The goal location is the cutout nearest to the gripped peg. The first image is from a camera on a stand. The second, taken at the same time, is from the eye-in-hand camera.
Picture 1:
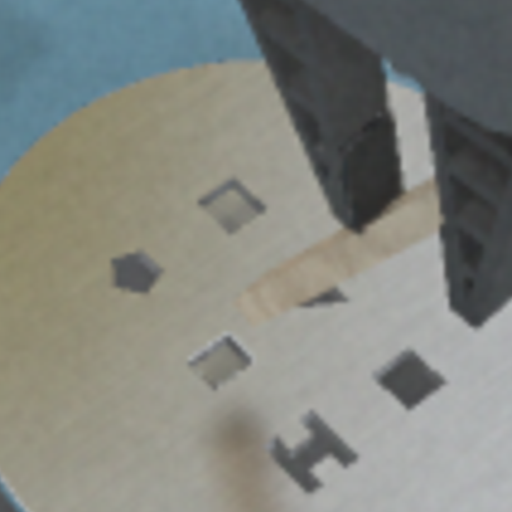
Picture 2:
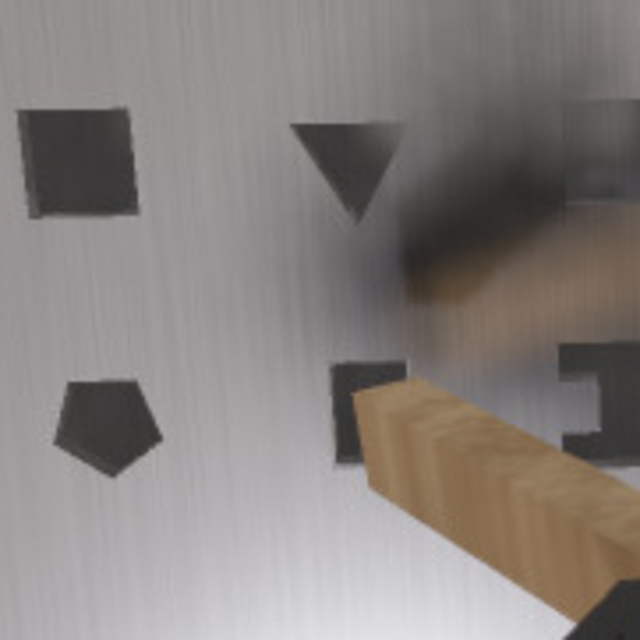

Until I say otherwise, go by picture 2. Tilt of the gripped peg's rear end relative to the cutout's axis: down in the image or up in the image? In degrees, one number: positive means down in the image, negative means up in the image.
+2

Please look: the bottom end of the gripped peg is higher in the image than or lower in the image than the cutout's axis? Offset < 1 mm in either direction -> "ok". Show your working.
Leading end at [392, 432], cutout at [371, 415]
Gap along the axis ≈ 20.7 mm
Pushed straight in, it lands at [408, 380]
Its miss has a component of 33.4 px up in the image
Scale that way ≈ 10.8 px/mm
Offset = 33.4 / 10.8 = 3.1 mm
=> Higher

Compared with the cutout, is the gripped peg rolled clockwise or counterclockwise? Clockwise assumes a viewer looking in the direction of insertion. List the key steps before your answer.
Across its leading end, its midline runs from [384, 384] to [400, 479]
Matched to the cutout, that would run from [389, 383] to [396, 480]
So it's rolled about 6° counterclockwise
=> Counterclockwise

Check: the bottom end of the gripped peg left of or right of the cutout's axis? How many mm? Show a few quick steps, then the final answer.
Leading end at [392, 432], cutout at [371, 415]
Gap along the axis ≈ 20.7 mm
Pushed straight in, it lands at [408, 380]
Its miss has a component of 39.1 px right
Scale that way ≈ 11.28 px/mm
Offset = 39.1 / 11.28 = 3.5 mm
=> 3.5 mm right

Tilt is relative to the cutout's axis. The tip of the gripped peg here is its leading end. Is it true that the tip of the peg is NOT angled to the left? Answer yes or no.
no

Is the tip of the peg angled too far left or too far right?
Too far left
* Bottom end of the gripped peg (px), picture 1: [259, 300]
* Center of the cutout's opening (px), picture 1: [221, 360]
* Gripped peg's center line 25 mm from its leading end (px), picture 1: [314, 270]
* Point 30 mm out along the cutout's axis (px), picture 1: [236, 265]
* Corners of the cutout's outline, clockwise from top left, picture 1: [188, 361], [228, 332], [254, 359], [214, 387]
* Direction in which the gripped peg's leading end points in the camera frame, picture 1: [-0.22, 0.23, 0.95]
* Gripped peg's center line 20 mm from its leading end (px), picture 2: [493, 491]
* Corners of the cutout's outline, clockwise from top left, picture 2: [328, 366], [405, 363], [412, 463], [336, 466]
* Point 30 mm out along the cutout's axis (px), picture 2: [341, 500]
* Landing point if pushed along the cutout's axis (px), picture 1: [247, 364]
